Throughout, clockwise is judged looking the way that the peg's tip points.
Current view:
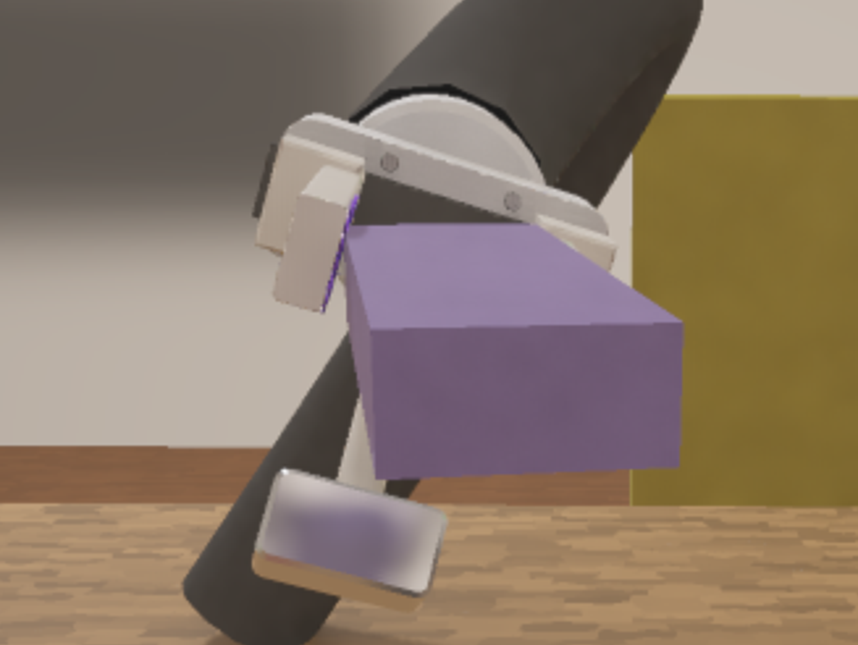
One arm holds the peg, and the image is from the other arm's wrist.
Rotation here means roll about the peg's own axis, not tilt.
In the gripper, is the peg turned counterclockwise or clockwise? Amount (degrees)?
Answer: Clockwise, 17.4°

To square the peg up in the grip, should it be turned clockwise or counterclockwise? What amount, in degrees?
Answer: Counterclockwise, 17.4°
